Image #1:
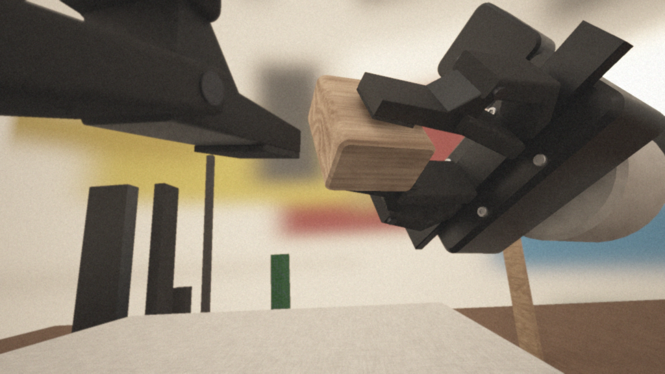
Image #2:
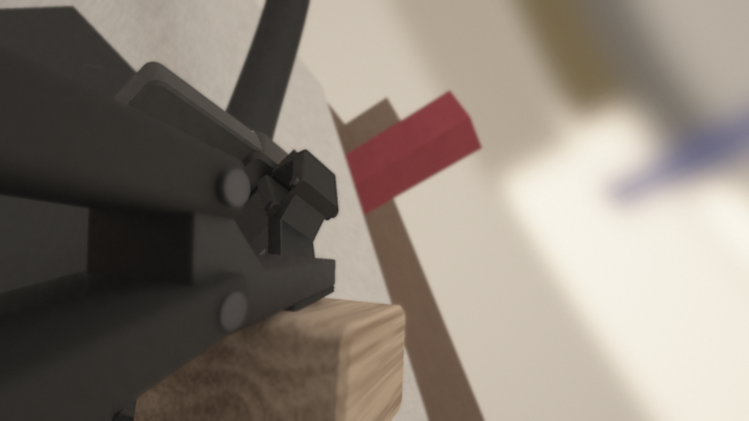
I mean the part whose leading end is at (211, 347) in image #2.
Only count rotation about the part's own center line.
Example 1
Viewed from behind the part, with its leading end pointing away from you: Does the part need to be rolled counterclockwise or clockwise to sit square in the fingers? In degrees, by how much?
Counterclockwise, 9°
